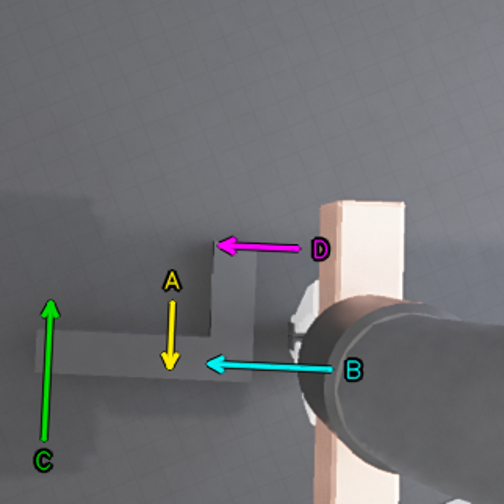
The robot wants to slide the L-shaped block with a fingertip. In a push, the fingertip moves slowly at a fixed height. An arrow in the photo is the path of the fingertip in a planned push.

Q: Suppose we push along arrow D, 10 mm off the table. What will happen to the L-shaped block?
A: It slides, and turns counterclockwise by about 20° (seen from above).

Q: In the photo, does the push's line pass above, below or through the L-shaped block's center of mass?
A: Above it

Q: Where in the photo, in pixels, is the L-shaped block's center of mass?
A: [171, 334]

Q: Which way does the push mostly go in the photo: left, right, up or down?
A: left

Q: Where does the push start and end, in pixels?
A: From [297, 248] to [221, 245]
